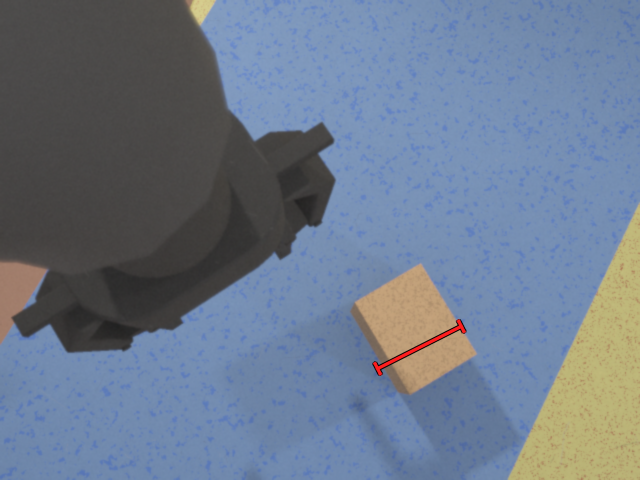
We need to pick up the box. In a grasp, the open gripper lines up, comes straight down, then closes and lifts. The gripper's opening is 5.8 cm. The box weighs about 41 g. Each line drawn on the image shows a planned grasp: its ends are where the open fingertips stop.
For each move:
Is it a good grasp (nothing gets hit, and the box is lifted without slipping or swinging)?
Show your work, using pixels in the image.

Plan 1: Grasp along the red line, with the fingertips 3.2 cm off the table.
Open fingertips: [377, 368] and [461, 326]
Way in: clear.
The fingers overlap it by 2.8 cm from their tips.
Width at the pads: 4.6 cm
Once gripped, the pads press on it head-on.
Weight: about 41 g
Center of mass: [408, 331], 1.1 cm horizontally from the middle of where it's gripped
The pads can hold that.
Answer: Yes
